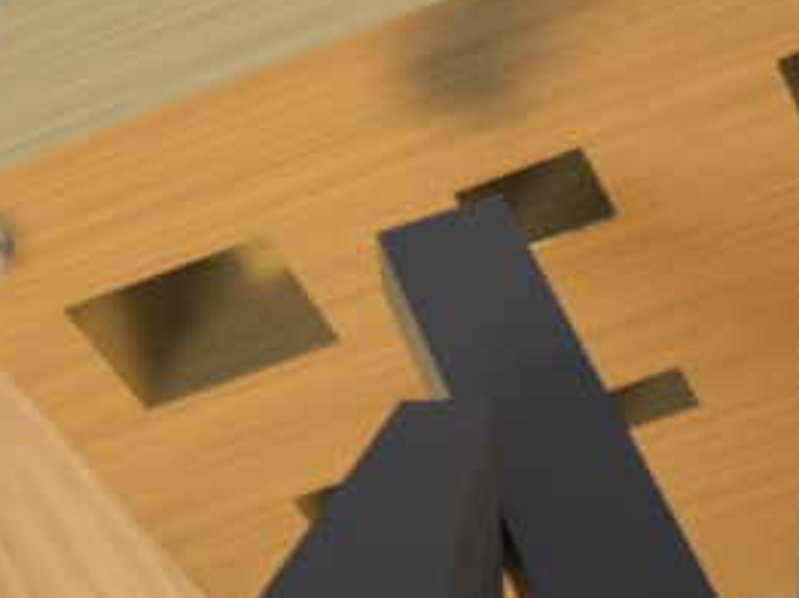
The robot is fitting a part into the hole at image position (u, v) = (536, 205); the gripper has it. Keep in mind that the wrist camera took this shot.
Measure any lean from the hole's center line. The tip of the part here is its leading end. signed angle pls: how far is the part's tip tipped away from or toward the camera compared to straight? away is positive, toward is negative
-5.7°
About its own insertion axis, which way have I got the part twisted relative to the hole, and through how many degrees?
Clockwise, through 21.4 degrees.
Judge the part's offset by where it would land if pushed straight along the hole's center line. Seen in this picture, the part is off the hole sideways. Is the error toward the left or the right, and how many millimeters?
Toward the left, 7.0 mm
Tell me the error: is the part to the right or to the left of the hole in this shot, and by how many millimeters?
To the left, 7.0 millimeters
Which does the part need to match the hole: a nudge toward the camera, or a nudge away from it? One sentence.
It needs a nudge away from the camera.
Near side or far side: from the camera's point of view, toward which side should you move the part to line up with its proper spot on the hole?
Far side
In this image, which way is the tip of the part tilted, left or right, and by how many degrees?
Left, 20.8 degrees
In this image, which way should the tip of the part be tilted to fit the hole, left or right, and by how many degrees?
Right, 20.8 degrees
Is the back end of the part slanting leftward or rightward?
It slants rightward.
